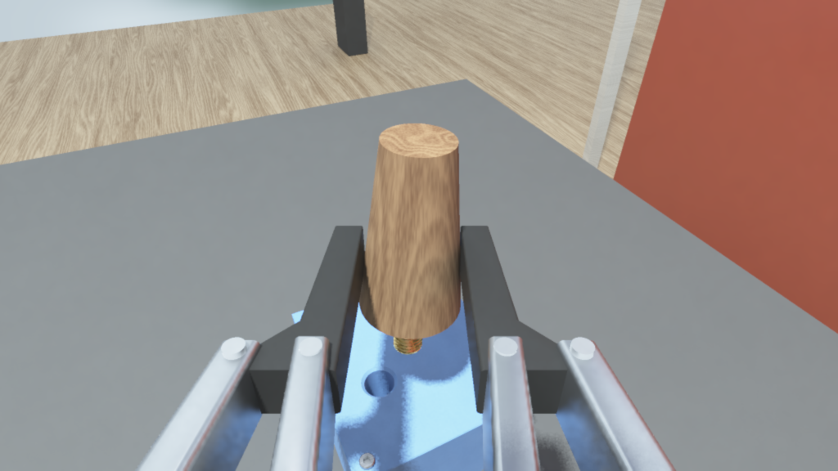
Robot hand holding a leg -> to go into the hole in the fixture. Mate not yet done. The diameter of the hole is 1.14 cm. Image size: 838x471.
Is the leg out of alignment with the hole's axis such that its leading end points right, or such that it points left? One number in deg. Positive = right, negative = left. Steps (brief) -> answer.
Leading end at [407, 343]
50 mm back along its center line: [414, 222]
If it were straight, that would be at [403, 227]
The difference has a component of 11.6 px right
At about 3.66 px/mm, that's 11.6 / 3.66 = 3.2 mm
Its top leans asin(3.2 / 50) = 4° that way, so its leading end points left
Answer: -4

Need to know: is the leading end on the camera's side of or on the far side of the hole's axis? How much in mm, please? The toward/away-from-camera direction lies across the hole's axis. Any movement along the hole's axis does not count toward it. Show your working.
Leading end at [407, 343], hole at [379, 381]
Gap along the axis ≈ 24.5 mm
Pushed straight in, it lands at [409, 385]
Its miss has a component of 7.0 px towards the camera
Scale that way ≈ 2.34 px/mm
Offset = 7.0 / 2.34 = 3.0 mm
Answer: camera's side, 3.0 mm

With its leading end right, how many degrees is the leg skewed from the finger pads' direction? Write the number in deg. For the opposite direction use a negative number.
-3

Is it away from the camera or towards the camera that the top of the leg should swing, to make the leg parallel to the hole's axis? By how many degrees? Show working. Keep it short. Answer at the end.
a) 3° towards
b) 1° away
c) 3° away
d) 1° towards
If it were straight, the leg would be seen about 38° from end-on
It's seen about 41° from end-on
Its top leans 41 - 38 = 3° away from the camera, so its leading end points towards the camera
Answer: a

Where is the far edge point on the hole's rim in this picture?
[378, 368]

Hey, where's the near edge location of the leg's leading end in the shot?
[408, 355]

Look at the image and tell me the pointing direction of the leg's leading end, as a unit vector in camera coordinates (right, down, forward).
[-0.05, 0.80, 0.59]
